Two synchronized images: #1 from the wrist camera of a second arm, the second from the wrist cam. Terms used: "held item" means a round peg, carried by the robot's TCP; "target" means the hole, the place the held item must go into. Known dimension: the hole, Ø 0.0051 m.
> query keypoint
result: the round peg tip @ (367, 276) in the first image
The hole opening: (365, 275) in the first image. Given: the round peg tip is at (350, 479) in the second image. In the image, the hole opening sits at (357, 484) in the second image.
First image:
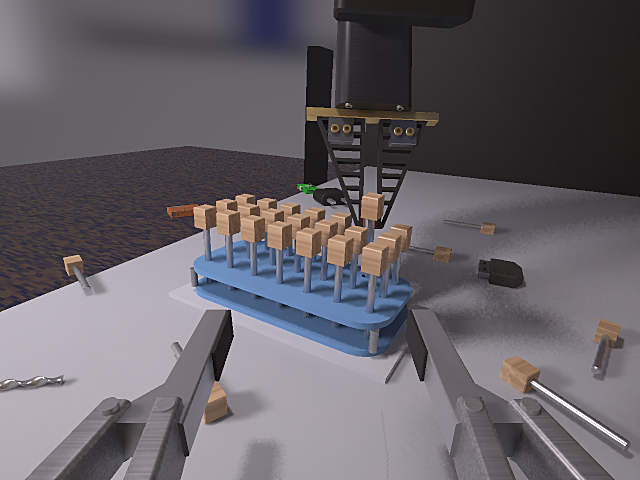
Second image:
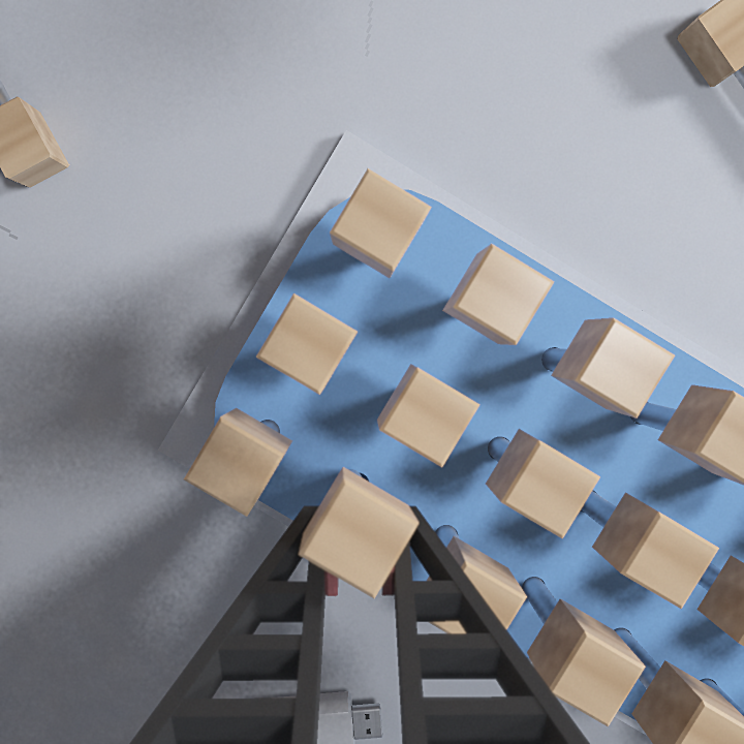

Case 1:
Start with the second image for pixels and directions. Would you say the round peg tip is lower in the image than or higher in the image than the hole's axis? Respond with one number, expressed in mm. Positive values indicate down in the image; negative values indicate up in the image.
-1.0
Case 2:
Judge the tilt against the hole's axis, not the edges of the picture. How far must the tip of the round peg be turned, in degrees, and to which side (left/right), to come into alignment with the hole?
2 degrees, right
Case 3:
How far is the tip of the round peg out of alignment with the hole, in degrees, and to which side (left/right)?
2 degrees, left
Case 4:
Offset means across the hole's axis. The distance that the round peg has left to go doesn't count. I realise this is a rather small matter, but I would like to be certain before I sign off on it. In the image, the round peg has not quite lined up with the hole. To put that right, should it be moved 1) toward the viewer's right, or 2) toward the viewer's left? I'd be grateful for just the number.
1
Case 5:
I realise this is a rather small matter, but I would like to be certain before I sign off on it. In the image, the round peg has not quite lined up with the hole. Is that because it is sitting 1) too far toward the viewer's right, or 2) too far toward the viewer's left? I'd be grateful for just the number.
2
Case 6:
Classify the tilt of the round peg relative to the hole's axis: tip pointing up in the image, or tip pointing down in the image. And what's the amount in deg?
Down, 4 deg
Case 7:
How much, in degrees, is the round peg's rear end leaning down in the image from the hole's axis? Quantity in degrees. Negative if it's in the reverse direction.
-4
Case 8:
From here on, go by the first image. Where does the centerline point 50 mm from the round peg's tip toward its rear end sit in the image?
(372, 209)
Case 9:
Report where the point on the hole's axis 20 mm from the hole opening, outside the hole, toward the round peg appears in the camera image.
(367, 249)
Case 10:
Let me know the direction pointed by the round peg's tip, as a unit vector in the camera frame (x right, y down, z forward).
[-0.01, 0.91, 0.41]
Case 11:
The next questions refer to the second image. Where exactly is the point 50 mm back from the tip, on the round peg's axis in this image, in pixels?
(357, 525)
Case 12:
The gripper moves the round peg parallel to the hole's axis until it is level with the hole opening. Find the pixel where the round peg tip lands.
(350, 479)
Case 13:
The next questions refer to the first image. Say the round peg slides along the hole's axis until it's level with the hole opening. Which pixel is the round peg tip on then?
(367, 276)
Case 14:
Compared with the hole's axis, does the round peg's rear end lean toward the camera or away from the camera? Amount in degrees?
Toward, 4 deg
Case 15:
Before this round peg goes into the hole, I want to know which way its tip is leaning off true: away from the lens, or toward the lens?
Away from the lens
